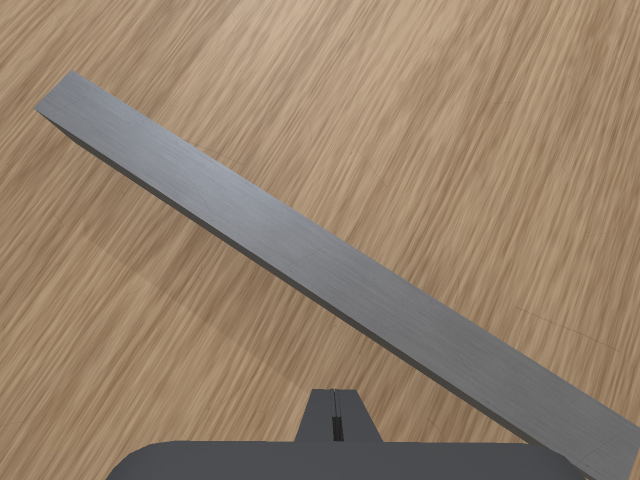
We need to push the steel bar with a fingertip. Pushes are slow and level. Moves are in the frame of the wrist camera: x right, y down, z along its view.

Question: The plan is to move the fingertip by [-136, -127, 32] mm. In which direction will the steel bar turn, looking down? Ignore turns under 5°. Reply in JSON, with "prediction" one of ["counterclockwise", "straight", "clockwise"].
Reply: {"prediction": "straight"}

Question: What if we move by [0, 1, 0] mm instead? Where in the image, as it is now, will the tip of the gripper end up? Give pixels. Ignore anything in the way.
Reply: [333, 404]
